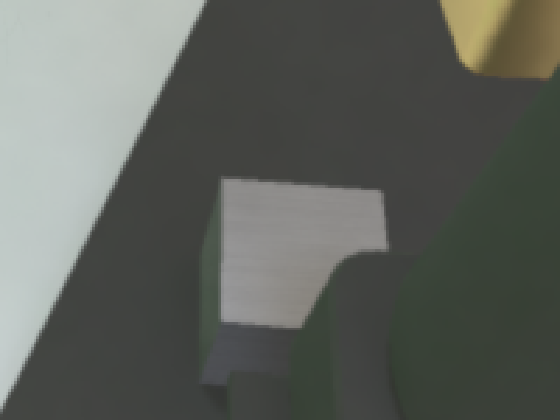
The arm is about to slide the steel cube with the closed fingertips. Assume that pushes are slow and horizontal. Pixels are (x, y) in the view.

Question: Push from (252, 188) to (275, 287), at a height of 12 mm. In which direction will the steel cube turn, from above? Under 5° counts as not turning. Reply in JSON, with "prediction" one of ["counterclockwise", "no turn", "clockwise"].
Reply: {"prediction": "no turn"}
